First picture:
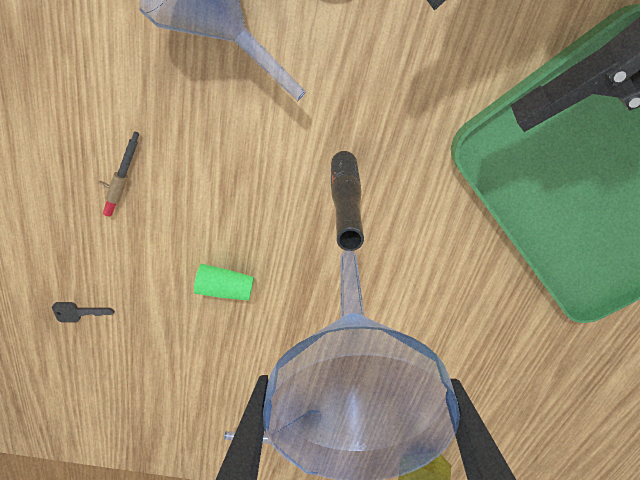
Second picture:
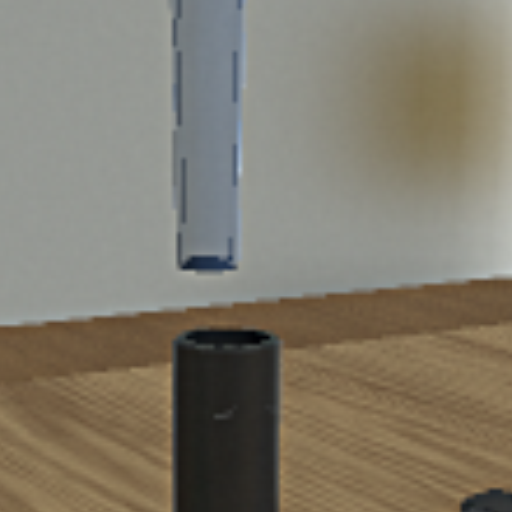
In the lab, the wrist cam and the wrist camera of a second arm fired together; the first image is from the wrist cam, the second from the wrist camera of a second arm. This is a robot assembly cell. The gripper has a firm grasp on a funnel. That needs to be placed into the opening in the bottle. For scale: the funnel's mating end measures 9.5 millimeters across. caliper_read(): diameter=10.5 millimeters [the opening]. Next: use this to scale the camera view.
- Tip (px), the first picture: (348,257)
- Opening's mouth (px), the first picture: (350,239)
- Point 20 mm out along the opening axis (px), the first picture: (352,262)
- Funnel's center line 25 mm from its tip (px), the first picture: (350,288)
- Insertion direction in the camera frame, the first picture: [0.02, -0.50, 0.87]
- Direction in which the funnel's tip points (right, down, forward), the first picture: [0.02, -0.50, 0.87]
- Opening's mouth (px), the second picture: (227,337)
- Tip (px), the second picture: (207,266)
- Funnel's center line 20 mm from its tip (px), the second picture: (208,103)
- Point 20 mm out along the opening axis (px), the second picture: (228,173)
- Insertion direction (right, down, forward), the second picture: [-0.02, 0.97, 0.24]
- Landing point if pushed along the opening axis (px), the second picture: (207,330)
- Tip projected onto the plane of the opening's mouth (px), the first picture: (347,248)
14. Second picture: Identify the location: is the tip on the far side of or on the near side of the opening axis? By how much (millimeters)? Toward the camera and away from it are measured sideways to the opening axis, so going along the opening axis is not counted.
Far side, 4.3 mm
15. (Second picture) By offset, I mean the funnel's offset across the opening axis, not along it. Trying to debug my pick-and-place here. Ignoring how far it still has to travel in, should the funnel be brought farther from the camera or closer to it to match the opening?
Closer
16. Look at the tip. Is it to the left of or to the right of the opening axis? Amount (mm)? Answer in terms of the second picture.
Left, 2.4 mm
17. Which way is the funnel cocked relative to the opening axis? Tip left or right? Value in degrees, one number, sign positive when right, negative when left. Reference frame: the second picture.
0.0
